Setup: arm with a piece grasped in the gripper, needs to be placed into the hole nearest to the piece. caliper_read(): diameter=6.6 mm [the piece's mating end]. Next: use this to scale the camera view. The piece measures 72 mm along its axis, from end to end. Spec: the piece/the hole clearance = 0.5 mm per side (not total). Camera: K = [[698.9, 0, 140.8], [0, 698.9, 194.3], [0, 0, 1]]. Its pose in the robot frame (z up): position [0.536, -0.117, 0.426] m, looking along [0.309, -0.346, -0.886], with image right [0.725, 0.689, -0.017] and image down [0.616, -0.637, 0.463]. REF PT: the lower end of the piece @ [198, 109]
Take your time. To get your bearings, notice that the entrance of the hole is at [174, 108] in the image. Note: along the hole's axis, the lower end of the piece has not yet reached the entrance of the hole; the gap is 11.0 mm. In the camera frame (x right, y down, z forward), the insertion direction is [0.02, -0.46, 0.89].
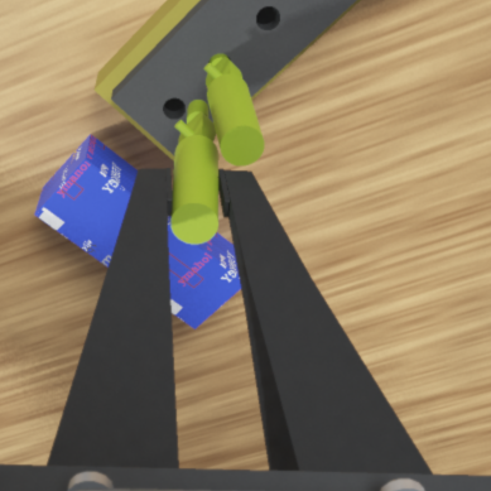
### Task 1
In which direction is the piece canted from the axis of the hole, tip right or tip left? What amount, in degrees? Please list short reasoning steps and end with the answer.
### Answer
Tip at [198, 109]
50 mm back along its center line: [195, 179]
If it were straight, that would be at [209, 180]
The difference has a component of 13.4 px left
At about 4.05 px/mm, that's 13.4 / 4.05 = 3.3 mm
Its back end leans asin(3.3 / 50) = 4° that way, so its tip points right
Final answer: 4° right
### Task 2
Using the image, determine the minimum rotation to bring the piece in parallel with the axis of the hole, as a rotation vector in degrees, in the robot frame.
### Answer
[-2, 3, 0]
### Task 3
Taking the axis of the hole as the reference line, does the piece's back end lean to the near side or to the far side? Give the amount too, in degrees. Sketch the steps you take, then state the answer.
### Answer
If it were straight, the piece would be seen about 21° from end-on
It's seen about 20° from end-on
Its back end leans 21 - 20 = 1° to the near side, so its tip points to the far side
Final answer: 1° to the near side
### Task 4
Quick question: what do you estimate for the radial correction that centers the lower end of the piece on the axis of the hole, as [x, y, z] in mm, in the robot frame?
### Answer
[-2.3, -7.8, 0.0]
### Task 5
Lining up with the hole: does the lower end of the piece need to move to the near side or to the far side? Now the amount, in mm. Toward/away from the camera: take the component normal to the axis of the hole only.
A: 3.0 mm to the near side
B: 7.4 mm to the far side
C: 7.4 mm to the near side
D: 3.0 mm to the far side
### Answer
D
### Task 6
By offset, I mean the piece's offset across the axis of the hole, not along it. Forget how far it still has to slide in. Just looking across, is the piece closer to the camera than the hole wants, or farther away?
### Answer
closer
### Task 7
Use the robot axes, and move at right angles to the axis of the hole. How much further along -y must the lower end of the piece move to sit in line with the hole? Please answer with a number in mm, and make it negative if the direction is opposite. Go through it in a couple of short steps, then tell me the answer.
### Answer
Move right ≈ -7.5 mm, along [0.62, 0.78, 0.00]
Move to the far side ≈ 3.0 mm, along [0.78, -0.62, 0.00]
y: -7.5 × 0.78 + 3.0 × -0.62 = -7.7 mm
Final answer: 7.7
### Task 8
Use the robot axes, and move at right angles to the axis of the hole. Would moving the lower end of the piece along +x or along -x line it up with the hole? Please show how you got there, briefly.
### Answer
Move right ≈ -7.5 mm, along [0.62, 0.78, 0.00]
Move to the far side ≈ 3.0 mm, along [0.78, -0.62, 0.00]
x: -7.5 × 0.62 + 3.0 × 0.78 = -2.3 mm
Final answer: -x
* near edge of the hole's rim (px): [173, 97]
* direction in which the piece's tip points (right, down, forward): [0.08, -0.46, 0.88]
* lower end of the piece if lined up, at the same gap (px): [175, 121]
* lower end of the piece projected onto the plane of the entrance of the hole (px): [196, 97]
